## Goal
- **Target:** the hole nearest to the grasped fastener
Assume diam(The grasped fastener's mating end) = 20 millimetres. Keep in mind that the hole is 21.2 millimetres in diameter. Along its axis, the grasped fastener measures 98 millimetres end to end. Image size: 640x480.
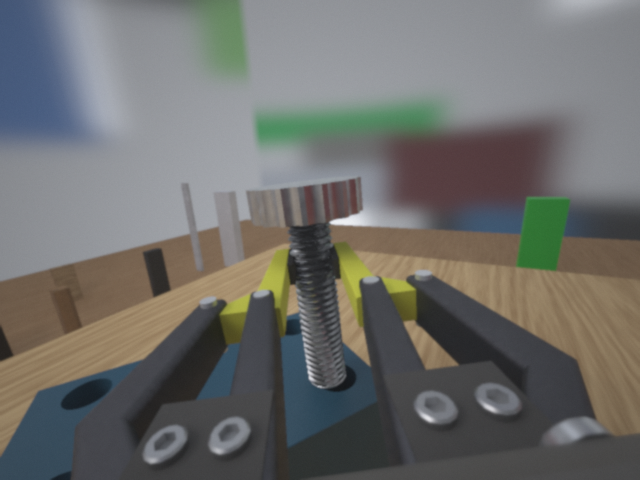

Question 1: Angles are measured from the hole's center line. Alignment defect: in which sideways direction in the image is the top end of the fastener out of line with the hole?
Left
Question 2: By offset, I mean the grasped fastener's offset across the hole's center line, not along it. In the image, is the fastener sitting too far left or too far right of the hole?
Left
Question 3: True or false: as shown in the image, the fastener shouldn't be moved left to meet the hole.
True
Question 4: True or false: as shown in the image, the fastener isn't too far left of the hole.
False
